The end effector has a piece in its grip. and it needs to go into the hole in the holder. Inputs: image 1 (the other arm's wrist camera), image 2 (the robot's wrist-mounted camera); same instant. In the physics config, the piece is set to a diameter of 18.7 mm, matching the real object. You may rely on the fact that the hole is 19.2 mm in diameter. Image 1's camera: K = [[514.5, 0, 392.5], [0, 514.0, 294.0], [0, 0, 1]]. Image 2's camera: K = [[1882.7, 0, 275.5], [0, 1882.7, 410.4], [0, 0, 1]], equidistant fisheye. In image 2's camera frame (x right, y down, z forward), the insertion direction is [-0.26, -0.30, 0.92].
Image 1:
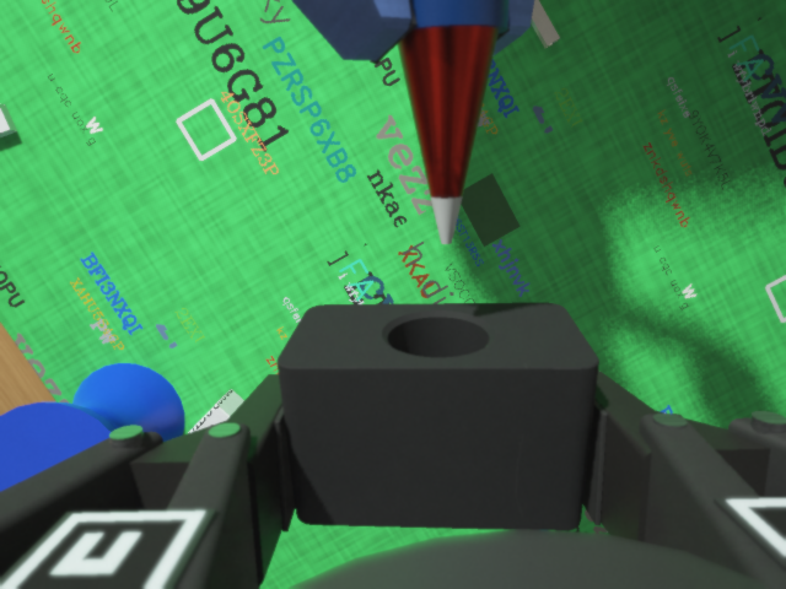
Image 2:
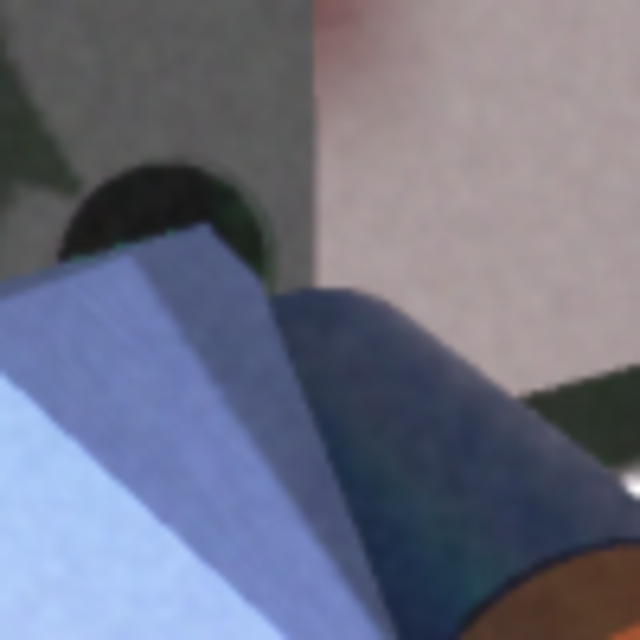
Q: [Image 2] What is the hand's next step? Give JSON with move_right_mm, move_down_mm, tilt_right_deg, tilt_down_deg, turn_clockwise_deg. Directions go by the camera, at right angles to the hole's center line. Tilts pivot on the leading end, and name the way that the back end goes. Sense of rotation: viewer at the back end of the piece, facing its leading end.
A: {"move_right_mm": 0.9, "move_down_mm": 1.6, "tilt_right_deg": 0, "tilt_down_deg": 0, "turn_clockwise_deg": 0}
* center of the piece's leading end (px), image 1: (446, 242)
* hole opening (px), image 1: (437, 331)
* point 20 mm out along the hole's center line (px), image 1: (437, 227)
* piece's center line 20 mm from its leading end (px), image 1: (446, 125)
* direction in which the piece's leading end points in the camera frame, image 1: [0.04, 0.94, 0.35]
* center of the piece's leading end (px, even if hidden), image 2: (197, 299)
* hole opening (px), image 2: (164, 269)
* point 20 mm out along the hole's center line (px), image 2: (217, 327)
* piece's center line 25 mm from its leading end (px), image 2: (280, 389)
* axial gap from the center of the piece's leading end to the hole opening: 16.9 mm
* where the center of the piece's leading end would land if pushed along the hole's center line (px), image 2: (154, 252)
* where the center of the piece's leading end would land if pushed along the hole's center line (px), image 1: (446, 329)
